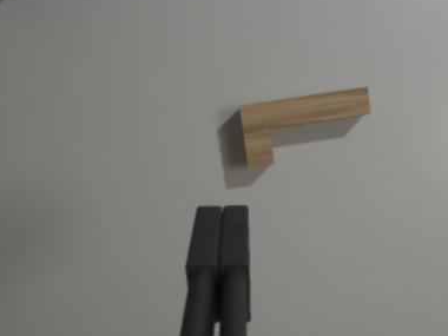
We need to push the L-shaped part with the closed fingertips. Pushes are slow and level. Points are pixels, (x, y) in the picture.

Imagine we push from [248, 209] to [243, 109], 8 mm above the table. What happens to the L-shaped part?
It slides, and turns clockwise by about 40° (seen from above).
